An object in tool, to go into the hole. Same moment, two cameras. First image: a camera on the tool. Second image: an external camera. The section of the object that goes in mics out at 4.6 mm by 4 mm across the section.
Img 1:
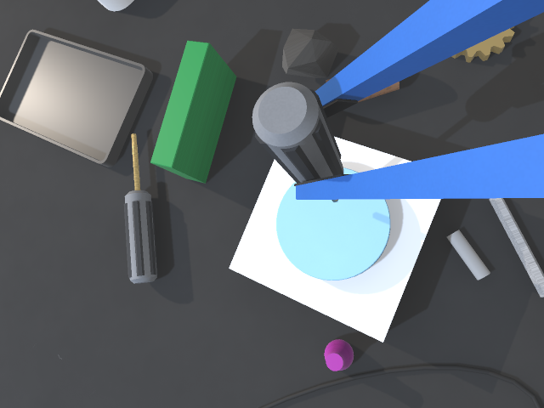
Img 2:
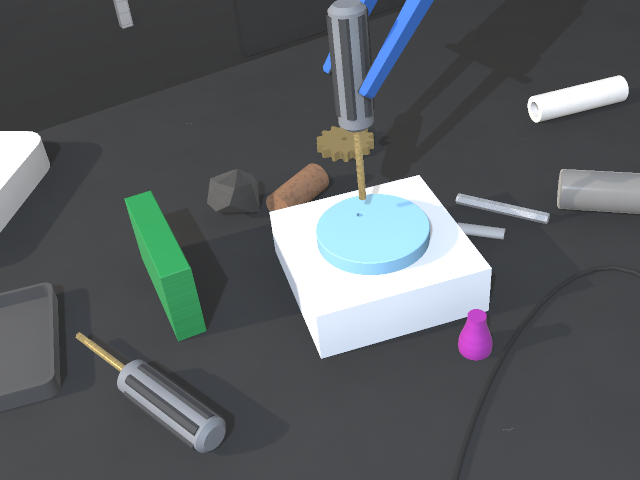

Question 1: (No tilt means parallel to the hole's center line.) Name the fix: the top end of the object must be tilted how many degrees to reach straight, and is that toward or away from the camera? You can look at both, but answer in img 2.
2 degrees toward the camera
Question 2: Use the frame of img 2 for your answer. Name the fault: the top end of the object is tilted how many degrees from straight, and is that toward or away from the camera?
2 degrees away from the camera
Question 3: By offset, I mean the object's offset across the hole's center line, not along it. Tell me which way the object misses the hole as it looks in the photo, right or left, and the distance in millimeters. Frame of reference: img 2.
Right, 2.4 millimeters
